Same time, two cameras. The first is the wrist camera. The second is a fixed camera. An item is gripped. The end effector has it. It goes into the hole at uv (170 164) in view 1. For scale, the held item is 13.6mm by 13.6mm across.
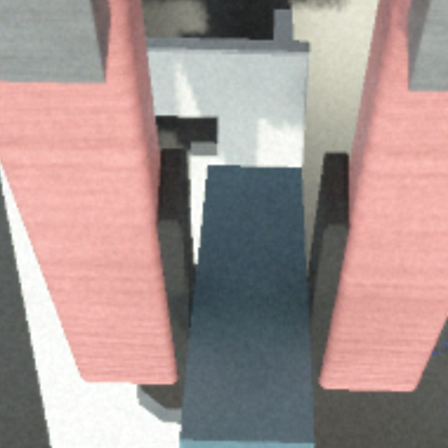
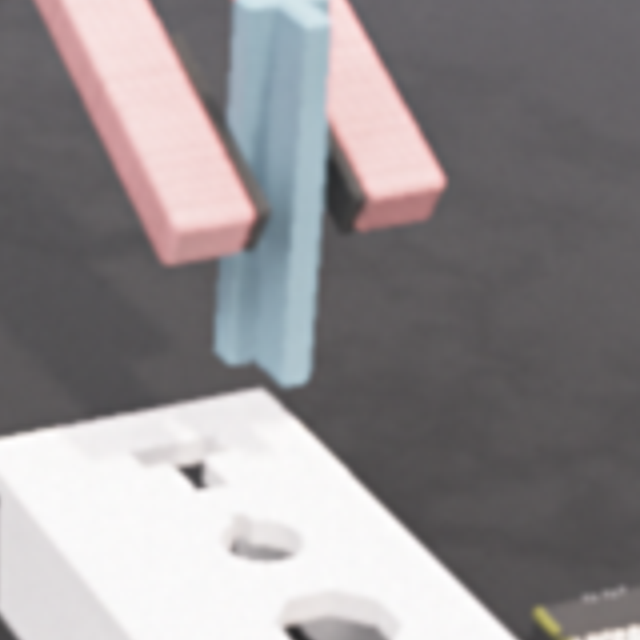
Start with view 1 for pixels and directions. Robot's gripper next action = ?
Move the item 13.4 mm left and 1.9 mm to the far side. Then slide it straight in.
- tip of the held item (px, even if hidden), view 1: (253, 207)
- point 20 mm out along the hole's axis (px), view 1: (160, 228)
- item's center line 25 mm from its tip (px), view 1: (250, 303)
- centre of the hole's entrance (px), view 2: (192, 464)
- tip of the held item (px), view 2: (274, 367)
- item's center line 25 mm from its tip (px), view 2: (284, 221)
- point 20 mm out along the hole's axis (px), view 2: (198, 350)
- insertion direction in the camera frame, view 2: [-0.03, 0.89, 0.46]
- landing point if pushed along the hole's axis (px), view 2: (268, 446)
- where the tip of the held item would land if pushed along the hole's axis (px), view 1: (254, 162)
